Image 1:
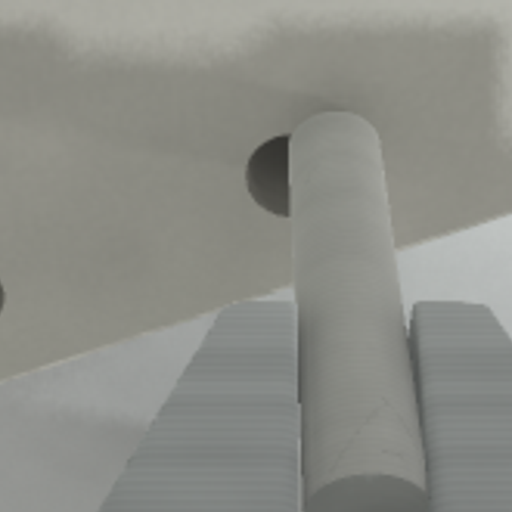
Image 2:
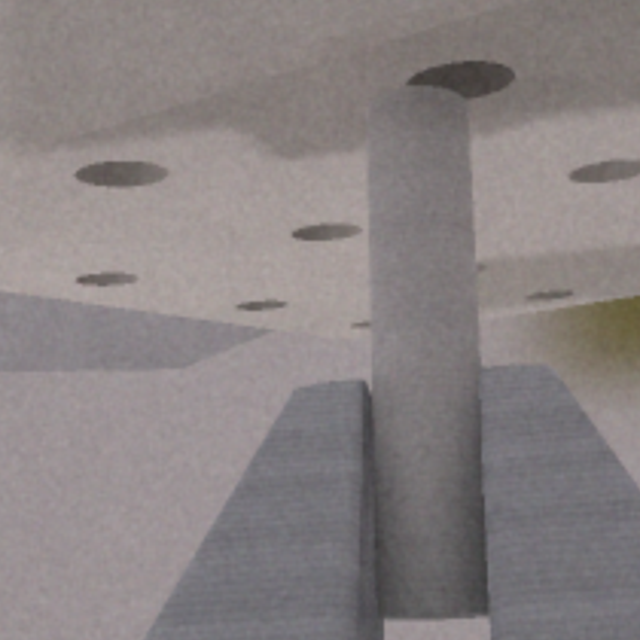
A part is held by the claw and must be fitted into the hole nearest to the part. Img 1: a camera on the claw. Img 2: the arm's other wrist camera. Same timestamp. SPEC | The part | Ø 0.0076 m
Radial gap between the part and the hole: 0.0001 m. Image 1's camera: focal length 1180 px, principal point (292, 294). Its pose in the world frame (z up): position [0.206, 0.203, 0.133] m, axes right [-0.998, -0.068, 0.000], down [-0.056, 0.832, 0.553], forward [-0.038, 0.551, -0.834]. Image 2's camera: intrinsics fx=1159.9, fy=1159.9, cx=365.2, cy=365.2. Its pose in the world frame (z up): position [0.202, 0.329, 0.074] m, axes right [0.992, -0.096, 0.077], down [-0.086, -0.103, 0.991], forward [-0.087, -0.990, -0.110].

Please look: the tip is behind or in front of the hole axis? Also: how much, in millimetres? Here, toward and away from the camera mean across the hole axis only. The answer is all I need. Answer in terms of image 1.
in front, 2.7 mm
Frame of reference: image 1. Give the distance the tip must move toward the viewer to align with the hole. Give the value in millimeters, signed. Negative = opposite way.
-2.7
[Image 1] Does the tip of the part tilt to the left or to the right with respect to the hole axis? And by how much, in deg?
left, 1°
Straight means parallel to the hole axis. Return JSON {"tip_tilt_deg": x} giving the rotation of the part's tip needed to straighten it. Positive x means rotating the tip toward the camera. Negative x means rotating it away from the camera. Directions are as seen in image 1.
{"tip_tilt_deg": -10}
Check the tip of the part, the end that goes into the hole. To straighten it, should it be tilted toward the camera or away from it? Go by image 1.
Away from it
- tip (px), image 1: (334, 149)
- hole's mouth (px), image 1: (292, 176)
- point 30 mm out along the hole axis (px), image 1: (291, 402)
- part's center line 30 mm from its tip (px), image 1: (359, 431)
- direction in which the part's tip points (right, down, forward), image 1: [-0.03, -0.68, 0.73]
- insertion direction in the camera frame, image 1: [0.00, -0.55, 0.83]
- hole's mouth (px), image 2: (459, 82)
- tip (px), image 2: (417, 111)
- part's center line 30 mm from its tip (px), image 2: (431, 519)
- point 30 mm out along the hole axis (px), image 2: (497, 509)
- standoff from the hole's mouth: 0.7 mm
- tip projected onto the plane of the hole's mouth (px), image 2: (416, 101)
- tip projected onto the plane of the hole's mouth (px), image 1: (333, 145)
